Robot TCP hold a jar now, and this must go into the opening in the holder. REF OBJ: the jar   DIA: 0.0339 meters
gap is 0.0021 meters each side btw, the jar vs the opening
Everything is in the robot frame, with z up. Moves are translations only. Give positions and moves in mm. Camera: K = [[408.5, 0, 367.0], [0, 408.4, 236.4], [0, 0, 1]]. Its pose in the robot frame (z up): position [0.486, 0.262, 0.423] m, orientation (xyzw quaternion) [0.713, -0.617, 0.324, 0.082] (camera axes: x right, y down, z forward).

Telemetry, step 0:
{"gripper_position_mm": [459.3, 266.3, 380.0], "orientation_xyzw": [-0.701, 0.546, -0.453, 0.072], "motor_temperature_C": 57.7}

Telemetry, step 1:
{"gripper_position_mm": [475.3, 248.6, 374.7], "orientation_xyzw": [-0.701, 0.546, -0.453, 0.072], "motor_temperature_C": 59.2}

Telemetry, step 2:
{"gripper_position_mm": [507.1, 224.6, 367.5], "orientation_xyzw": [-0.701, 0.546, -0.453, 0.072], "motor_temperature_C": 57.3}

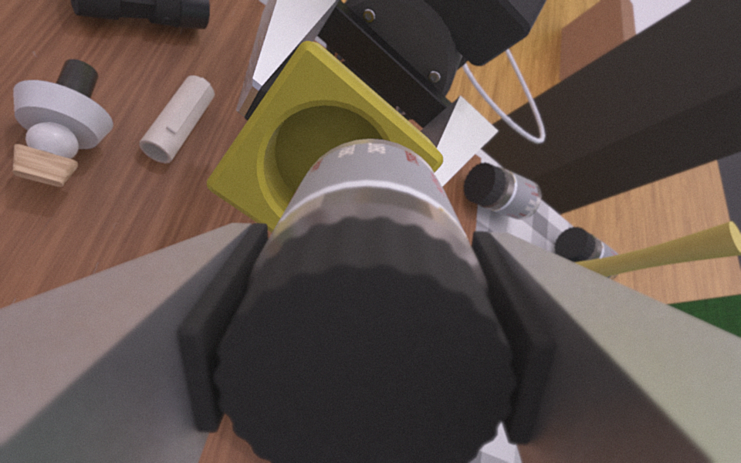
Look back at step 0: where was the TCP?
[459.3, 266.3, 380.0]
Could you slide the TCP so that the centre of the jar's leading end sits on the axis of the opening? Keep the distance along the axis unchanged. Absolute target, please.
[507.2, 234.8, 361.8]
